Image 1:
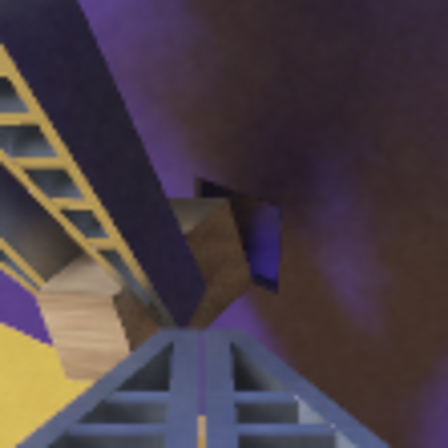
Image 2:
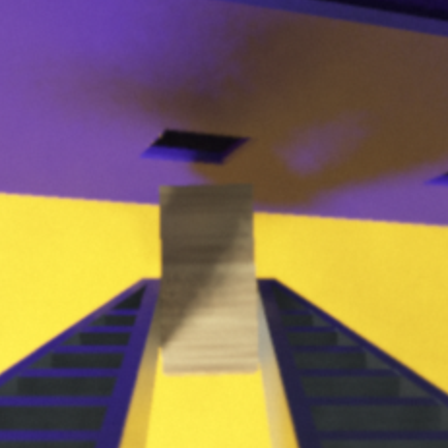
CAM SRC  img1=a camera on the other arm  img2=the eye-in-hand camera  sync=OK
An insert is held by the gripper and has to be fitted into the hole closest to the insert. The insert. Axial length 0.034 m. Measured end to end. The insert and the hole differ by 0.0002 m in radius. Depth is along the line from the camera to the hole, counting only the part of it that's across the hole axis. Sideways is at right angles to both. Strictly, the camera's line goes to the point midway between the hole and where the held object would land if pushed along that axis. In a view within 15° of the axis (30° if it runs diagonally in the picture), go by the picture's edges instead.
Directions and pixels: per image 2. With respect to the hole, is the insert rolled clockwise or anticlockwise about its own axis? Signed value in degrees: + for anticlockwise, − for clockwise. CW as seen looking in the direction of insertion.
20
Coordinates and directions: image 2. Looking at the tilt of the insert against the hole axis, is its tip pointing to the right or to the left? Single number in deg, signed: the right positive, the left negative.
-1
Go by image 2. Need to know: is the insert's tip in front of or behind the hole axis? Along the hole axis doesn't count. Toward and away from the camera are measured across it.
In front
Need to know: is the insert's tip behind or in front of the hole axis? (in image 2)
In front
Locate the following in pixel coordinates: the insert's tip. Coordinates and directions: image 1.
(202, 240)
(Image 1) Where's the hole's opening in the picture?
(236, 234)
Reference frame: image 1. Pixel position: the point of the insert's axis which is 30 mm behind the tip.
(103, 326)
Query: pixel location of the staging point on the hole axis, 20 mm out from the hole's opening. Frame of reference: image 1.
(173, 287)
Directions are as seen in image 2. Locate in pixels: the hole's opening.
(197, 148)
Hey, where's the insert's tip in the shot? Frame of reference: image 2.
(205, 195)
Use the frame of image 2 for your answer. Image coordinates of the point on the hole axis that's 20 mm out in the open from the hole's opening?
(198, 245)
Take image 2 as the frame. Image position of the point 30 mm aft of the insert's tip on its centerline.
(209, 351)
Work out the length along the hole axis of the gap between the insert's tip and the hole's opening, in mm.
11.1 mm
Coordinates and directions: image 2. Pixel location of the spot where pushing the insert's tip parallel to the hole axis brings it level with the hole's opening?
(205, 140)
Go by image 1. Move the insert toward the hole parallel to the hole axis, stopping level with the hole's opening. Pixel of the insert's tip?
(236, 212)
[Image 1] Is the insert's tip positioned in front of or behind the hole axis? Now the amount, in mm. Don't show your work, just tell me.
In front, 3.8 mm
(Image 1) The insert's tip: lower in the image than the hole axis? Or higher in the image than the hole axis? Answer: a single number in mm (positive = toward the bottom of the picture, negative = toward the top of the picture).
-3.2
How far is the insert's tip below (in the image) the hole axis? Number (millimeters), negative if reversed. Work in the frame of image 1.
-3.2
